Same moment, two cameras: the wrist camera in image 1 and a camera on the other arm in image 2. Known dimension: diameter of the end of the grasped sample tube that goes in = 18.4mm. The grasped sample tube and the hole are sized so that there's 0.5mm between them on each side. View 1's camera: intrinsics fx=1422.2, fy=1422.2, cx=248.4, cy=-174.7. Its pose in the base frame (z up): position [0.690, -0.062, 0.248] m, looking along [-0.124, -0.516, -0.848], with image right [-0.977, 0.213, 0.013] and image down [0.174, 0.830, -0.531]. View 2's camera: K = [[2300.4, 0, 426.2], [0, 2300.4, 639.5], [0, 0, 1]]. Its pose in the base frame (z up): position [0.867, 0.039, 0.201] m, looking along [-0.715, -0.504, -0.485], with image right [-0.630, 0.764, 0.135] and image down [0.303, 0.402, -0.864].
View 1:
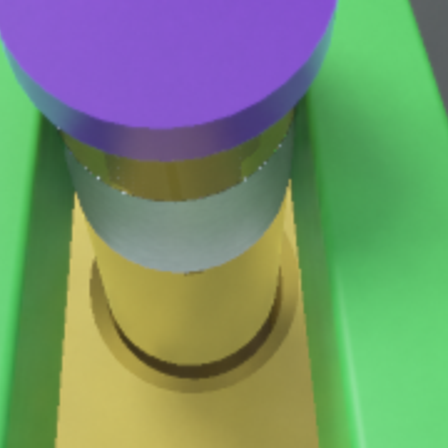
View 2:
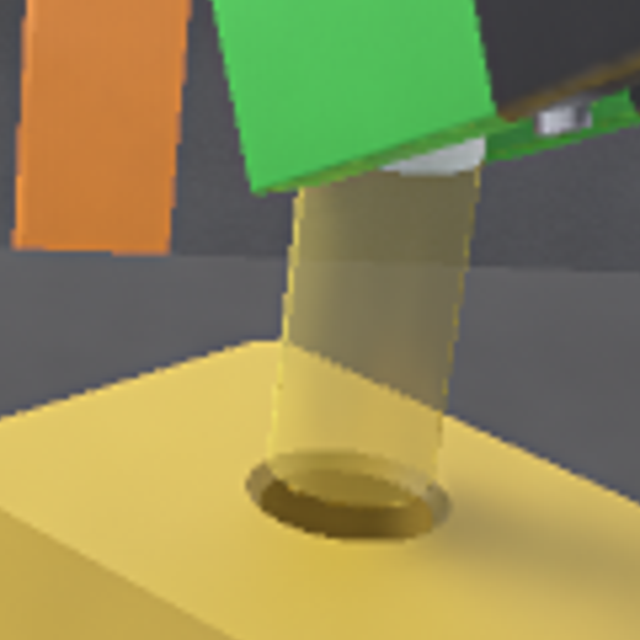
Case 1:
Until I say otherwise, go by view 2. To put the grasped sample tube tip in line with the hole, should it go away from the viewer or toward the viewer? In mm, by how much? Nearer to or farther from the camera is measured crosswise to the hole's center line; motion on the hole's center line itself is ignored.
0 mm

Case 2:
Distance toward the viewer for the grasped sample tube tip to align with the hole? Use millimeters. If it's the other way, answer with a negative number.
0

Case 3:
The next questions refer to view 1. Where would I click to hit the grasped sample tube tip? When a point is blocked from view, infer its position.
(191, 277)

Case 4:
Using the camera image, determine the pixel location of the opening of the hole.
(194, 282)

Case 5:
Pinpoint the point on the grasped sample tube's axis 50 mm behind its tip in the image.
(177, 110)

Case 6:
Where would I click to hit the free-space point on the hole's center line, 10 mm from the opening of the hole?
(192, 257)

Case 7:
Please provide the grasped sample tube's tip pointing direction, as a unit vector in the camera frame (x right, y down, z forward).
[-0.01, 0.53, 0.85]

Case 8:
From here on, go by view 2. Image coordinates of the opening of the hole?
(348, 494)

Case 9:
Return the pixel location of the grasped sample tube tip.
(350, 474)

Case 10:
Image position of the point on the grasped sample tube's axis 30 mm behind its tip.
(384, 215)

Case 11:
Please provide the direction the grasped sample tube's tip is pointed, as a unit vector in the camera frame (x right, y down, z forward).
[-0.14, 0.86, 0.49]

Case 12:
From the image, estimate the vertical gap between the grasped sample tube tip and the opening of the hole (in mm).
3 mm

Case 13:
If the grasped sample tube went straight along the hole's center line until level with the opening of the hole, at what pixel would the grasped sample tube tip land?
(347, 495)

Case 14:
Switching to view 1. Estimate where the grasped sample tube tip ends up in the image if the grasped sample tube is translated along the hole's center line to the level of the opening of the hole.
(192, 283)
